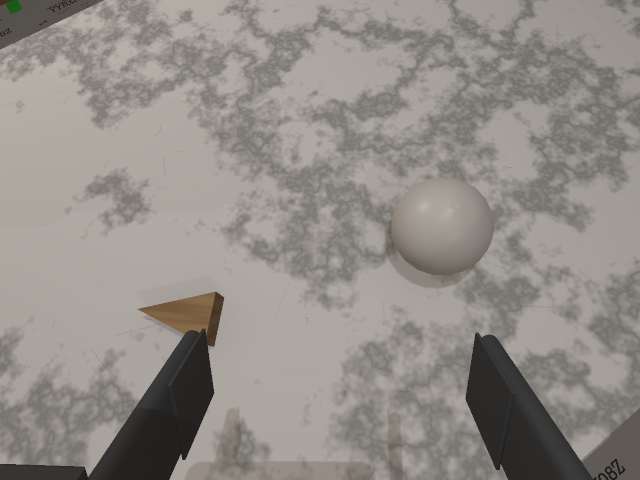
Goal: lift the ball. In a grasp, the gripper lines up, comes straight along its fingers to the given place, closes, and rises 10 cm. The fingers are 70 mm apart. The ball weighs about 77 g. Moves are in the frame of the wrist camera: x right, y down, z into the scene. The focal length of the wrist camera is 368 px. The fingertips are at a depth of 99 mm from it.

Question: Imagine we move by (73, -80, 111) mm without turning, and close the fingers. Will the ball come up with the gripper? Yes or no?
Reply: No
